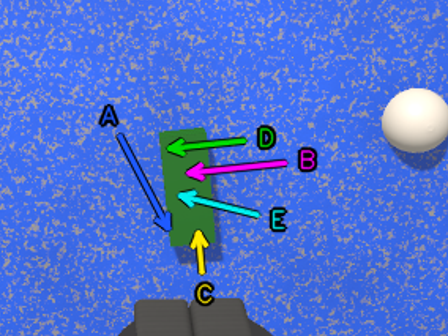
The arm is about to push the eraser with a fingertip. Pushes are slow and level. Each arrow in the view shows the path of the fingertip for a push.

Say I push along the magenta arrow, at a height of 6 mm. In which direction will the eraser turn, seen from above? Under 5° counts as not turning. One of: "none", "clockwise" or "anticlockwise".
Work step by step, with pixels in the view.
The push goes from (285, 163) to (189, 173).
In the view, it goes mostly left.
The center of mass is at (187, 187).
The push's line passes above the center of mass.
Pushing left, above the center of mass, turns it counterclockwise.
Answer: anticlockwise
